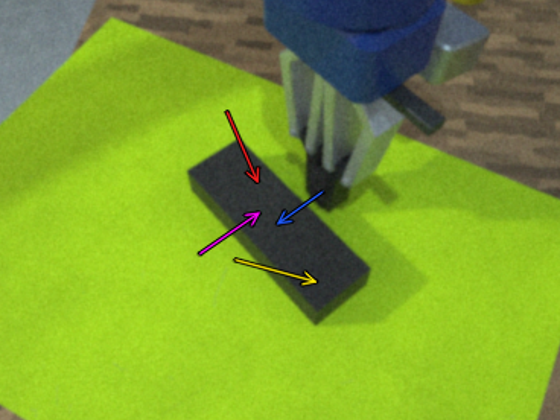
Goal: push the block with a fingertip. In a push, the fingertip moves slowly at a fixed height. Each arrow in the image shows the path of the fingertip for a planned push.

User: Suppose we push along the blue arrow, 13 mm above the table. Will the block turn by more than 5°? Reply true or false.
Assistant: false
